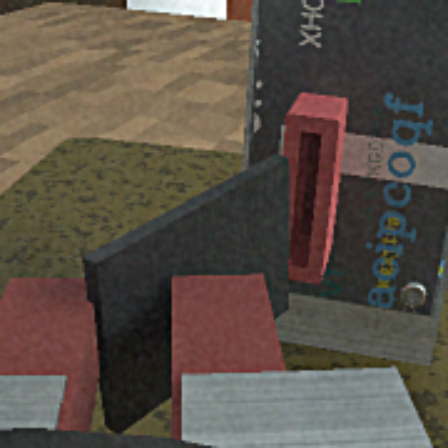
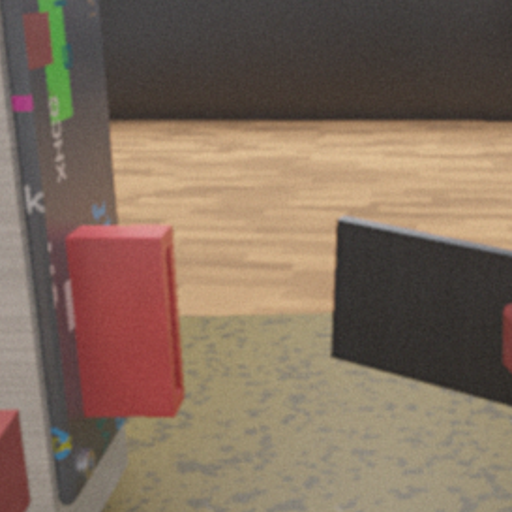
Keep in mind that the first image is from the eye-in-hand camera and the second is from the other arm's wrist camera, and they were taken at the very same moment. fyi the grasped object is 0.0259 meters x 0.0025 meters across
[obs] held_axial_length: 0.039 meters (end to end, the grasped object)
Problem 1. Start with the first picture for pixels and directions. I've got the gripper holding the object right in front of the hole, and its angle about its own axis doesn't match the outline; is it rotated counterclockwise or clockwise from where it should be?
It's rotated 4° counterclockwise from where it should be.

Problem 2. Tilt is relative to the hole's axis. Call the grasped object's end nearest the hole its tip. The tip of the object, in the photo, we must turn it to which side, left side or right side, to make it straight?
left

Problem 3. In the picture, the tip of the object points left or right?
right

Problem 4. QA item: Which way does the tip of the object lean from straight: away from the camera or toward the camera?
The tip leans 13° toward the camera.

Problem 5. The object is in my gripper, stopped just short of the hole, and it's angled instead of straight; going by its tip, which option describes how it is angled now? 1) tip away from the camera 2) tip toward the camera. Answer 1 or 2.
2

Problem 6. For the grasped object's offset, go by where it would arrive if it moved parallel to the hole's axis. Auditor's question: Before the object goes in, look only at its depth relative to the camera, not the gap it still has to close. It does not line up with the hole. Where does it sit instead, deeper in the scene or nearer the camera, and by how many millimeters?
Nearer the camera, 6.0 mm

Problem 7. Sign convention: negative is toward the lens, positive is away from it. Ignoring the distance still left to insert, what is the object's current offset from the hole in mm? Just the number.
-6.0

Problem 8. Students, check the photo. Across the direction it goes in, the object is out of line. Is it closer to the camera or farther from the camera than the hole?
Closer
